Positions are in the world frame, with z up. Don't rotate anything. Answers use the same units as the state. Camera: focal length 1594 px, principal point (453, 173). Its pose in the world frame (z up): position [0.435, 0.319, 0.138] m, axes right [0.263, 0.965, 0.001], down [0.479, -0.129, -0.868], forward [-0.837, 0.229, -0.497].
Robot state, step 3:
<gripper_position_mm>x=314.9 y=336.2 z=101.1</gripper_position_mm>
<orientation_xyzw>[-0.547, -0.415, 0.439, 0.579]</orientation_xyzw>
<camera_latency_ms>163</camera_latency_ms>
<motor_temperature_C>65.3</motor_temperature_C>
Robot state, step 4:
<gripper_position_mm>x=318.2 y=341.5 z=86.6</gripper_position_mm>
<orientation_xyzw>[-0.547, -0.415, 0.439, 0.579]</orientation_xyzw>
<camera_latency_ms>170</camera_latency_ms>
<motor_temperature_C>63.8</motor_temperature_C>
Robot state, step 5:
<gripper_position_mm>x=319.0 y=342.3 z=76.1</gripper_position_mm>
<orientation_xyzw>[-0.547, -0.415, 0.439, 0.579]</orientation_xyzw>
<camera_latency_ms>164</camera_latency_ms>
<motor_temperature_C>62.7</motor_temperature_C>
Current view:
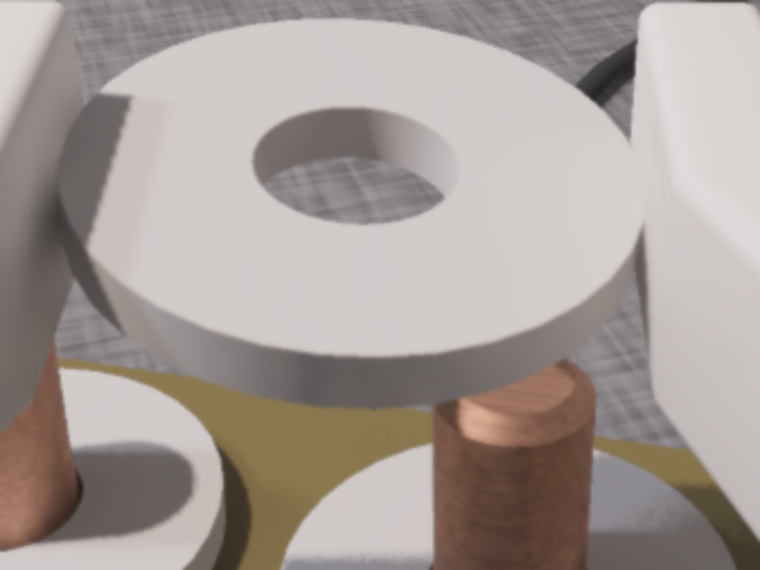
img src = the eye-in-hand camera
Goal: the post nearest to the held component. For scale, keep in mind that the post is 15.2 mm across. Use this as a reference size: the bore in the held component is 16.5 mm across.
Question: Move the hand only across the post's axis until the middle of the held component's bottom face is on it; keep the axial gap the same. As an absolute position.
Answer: x=316.0 y=357.4 z=76.1
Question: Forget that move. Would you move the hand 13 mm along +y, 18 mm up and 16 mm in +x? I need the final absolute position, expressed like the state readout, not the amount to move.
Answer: x=335.0 y=355.3 z=94.1
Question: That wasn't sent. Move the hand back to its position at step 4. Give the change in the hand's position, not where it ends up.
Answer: x=-0.8 y=-0.8 z=10.5
